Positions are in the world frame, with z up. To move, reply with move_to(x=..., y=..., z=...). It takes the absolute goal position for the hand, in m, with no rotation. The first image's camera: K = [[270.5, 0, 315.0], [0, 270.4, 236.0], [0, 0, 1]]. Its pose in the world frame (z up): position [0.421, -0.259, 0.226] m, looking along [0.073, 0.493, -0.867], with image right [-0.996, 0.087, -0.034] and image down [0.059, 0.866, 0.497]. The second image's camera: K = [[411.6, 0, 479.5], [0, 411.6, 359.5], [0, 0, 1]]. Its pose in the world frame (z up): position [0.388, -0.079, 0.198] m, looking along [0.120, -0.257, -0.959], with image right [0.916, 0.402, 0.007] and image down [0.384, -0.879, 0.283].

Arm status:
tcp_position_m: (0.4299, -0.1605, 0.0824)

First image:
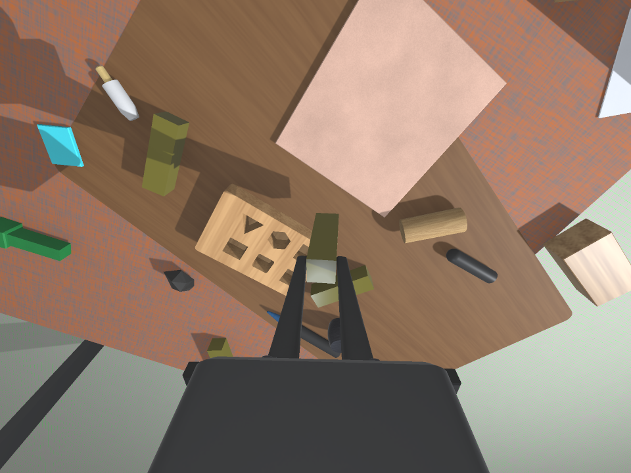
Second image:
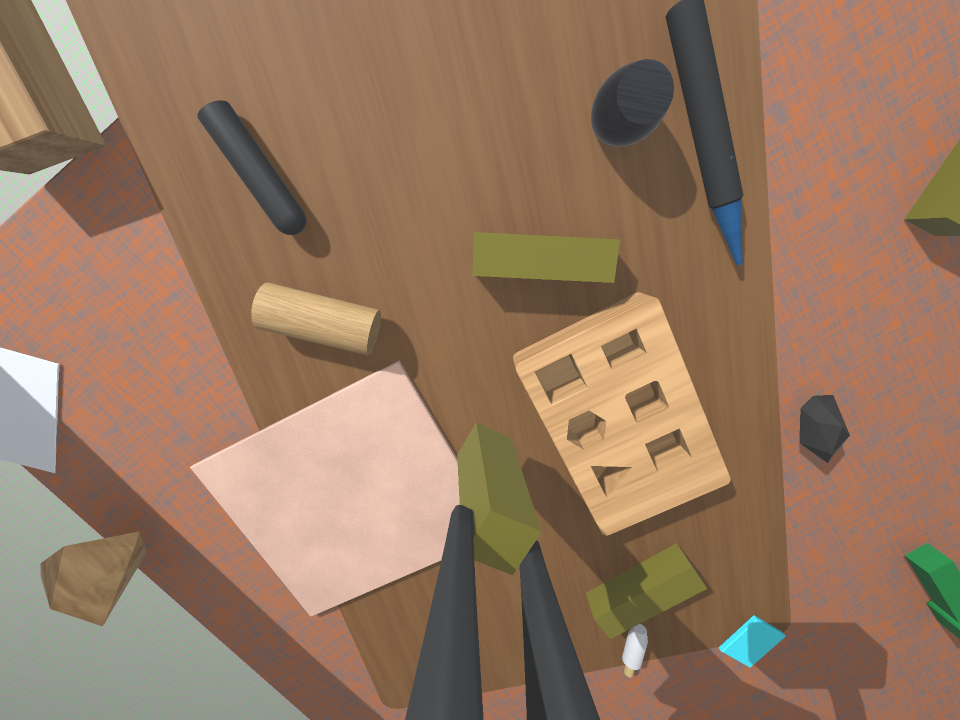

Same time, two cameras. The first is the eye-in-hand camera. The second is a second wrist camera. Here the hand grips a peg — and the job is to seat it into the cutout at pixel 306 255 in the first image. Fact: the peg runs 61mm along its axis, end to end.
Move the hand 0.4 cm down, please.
move_to(x=0.4299, y=-0.1605, z=0.0784)
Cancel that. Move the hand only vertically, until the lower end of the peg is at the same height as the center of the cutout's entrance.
move_to(x=0.4299, y=-0.1605, z=0.0691)
